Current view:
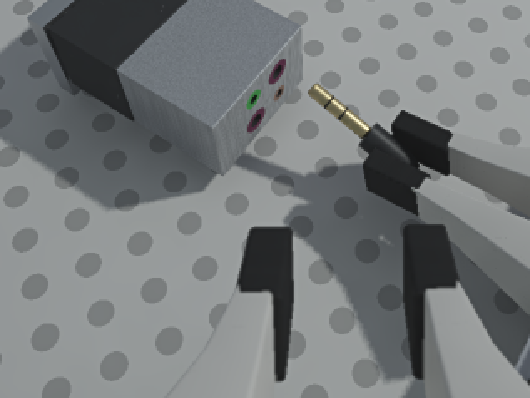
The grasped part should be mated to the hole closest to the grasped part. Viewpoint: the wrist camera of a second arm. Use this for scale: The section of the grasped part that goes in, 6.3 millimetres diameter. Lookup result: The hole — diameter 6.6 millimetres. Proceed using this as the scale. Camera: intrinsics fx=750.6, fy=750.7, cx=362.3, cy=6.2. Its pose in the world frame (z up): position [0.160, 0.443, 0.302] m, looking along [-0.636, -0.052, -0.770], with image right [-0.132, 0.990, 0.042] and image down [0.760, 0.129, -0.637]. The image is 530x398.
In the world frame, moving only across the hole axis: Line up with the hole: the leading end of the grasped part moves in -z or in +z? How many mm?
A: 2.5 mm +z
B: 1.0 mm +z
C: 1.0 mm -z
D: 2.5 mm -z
D
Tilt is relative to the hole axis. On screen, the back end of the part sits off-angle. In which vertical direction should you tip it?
Up
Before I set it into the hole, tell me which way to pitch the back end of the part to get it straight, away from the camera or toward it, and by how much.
Toward the camera by 17.4°
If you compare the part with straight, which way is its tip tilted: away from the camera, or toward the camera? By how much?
Toward the camera, 17.4 degrees
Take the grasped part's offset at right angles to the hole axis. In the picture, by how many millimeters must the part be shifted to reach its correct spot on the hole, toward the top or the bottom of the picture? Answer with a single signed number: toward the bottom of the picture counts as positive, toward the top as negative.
+1.1 mm
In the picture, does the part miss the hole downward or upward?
It misses upward in the picture.
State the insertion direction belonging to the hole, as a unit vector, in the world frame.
[-0.41, -0.91, 0.00]
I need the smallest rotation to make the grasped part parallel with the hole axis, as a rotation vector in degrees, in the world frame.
[18, -8, 1]
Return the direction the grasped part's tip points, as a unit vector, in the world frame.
[-0.40, -0.85, 0.34]
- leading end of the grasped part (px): (311, 87)
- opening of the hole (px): (277, 71)
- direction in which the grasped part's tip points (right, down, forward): [-0.77, -0.63, 0.04]
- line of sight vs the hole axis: 68.6 degrees
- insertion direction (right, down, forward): [-0.85, -0.43, 0.31]
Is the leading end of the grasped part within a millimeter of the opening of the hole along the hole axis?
no
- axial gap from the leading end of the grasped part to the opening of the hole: 17.4 mm
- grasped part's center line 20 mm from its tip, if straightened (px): (352, 110)
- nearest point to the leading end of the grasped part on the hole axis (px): (311, 90)
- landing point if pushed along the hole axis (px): (276, 68)
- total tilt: 20.1 degrees
